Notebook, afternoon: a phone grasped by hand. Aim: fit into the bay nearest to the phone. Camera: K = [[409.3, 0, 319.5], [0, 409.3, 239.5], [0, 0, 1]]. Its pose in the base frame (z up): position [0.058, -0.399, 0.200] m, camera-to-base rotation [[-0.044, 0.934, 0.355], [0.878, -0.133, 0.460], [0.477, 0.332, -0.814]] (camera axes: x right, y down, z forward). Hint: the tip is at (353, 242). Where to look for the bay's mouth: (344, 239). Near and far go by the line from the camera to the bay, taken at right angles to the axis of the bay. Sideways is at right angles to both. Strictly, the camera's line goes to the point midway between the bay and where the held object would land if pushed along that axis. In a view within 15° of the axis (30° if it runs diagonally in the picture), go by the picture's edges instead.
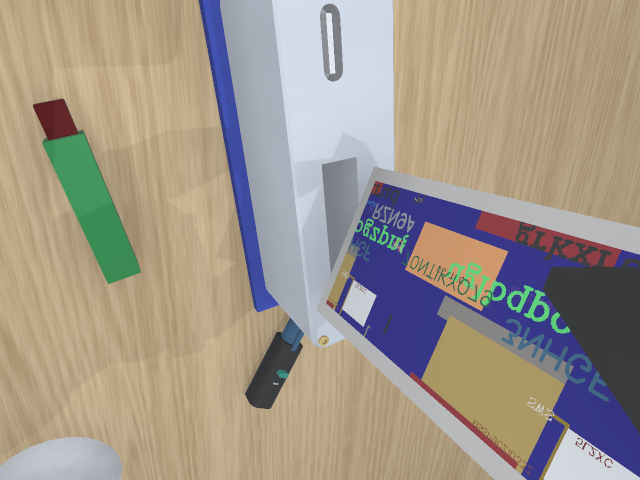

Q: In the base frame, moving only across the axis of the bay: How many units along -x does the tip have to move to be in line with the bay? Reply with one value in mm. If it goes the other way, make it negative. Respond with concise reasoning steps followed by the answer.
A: Move toward the bottom of the picture ≈ 0.7 mm, along [0.83, -0.56, 0.00]
Move to the far side ≈ 1.3 mm, along [0.56, 0.83, 0.00]
x: 0.7 × 0.83 + 1.3 × 0.56 = 1.3 mm
=> -1.3

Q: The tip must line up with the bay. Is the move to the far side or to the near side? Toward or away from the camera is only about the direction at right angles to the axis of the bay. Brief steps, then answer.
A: Tip at (353, 242), bay at (344, 239)
Gap along the axis ≈ 8.0 mm
Pushed straight in, it lands at (343, 236)
Its miss has a component of 2.4 px to the near side
Scale that way ≈ 1.85 px/mm
Offset = 2.4 / 1.85 = 1.3 mm
=> Far side

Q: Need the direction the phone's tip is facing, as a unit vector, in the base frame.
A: [0.06, 0.03, -1.00]

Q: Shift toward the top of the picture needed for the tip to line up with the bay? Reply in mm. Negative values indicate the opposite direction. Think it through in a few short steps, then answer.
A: Tip at (353, 242), bay at (344, 239)
Gap along the axis ≈ 8.0 mm
Pushed straight in, it lands at (343, 236)
Its miss has a component of 1.6 px toward the top of the picture
Scale that way ≈ 2.36 px/mm
Offset = 1.6 / 2.36 = 0.7 mm
=> -0.7

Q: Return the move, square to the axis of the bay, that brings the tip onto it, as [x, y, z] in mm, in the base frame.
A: [1.3, 0.7, 0.0]

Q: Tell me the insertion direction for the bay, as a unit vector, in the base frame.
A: [0.00, 0.00, -1.00]

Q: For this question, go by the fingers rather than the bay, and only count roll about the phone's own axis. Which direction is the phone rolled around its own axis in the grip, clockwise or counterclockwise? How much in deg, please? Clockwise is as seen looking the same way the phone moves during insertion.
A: 32° clockwise

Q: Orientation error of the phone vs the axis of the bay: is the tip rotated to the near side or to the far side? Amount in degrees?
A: 3° to the far side

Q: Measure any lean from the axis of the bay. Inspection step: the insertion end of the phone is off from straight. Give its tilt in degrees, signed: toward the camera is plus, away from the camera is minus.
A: -3°

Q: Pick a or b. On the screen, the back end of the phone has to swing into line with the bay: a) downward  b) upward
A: a

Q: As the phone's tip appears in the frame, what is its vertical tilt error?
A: Tip tilted down

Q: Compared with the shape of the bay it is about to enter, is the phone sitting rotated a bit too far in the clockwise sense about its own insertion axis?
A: Yes
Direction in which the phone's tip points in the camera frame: [-0.46, -0.28, 0.84]
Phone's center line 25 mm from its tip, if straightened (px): (391, 266)
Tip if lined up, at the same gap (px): (354, 245)
